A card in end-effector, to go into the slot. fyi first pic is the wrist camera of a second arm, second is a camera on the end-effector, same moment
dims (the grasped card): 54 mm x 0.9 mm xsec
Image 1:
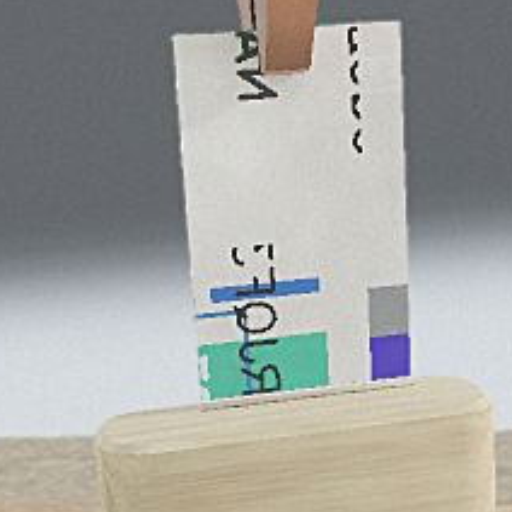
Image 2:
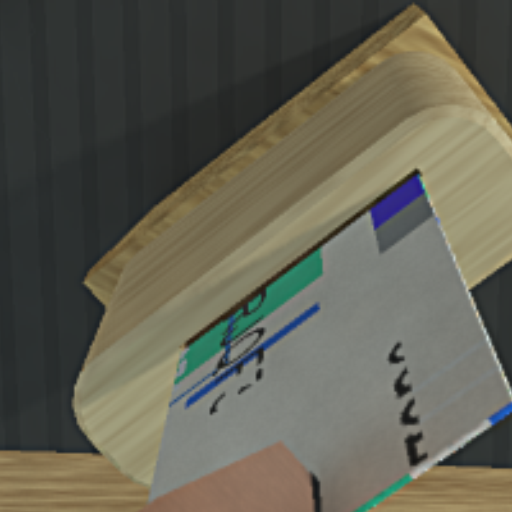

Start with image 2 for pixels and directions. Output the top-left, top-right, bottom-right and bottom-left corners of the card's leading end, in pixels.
(186, 347), (411, 178), (414, 182), (189, 351)
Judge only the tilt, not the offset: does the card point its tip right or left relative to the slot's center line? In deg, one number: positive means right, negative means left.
0
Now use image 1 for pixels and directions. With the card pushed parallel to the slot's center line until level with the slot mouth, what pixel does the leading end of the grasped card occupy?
(308, 397)
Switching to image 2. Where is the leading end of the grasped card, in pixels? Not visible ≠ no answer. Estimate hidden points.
(297, 267)
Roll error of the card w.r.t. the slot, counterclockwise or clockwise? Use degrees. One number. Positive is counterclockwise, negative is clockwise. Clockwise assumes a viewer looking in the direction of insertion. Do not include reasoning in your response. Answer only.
0
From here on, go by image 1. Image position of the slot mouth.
(308, 397)
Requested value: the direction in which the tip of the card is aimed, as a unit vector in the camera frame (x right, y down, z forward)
[0.07, 0.96, 0.27]
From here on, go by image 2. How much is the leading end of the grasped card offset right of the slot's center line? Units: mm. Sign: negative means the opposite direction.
0.0
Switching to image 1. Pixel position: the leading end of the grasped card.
(307, 388)
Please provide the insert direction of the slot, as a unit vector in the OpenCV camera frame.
[0.07, 0.96, 0.27]
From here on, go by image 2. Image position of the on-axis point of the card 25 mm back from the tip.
(299, 322)
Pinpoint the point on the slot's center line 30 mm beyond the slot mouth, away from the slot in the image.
(299, 329)
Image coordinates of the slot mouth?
(297, 262)
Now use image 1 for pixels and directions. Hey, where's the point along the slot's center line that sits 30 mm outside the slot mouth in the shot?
(301, 278)
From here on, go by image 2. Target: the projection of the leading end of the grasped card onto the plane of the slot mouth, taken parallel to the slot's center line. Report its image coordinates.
(297, 262)
